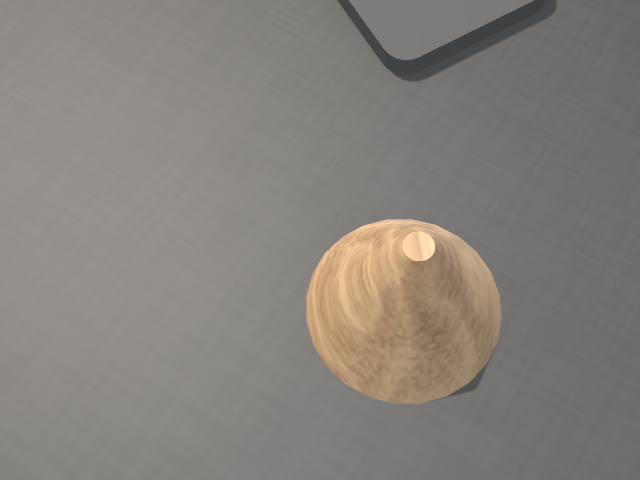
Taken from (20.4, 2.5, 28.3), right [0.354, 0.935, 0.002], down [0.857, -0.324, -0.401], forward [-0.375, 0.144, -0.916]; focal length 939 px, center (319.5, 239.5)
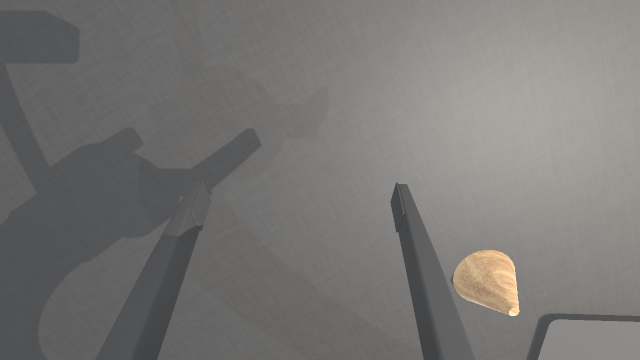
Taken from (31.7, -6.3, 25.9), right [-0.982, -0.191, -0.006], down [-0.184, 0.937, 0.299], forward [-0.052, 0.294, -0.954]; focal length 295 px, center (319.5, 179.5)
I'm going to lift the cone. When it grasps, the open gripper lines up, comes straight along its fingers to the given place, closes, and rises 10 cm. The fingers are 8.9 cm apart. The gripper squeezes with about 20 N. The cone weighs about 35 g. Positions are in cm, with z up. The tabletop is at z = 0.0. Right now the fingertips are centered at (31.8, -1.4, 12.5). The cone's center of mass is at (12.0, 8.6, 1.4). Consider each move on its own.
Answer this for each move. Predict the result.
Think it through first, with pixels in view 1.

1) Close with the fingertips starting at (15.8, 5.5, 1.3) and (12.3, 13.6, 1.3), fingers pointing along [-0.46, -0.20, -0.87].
Open fingertips: (358, 448) and (558, 248)
Their height above the table: 1.3 cm
Way in: clear.
The fingers overlap it by 0.6 cm from their tips.
They meet a corner or a slope.
That's too steep for friction to hold.
Answer: It slips out as the fingers close.

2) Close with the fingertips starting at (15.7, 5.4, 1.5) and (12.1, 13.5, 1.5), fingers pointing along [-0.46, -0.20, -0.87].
Open fingertips: (353, 443) and (554, 242)
Their height above the table: 1.5 cm
Way in: clear.
The fingers overlap it by 0.7 cm from their tips.
They meet a corner or a slope.
That's too steep for friction to hold.
Answer: It slips out as the fingers close.
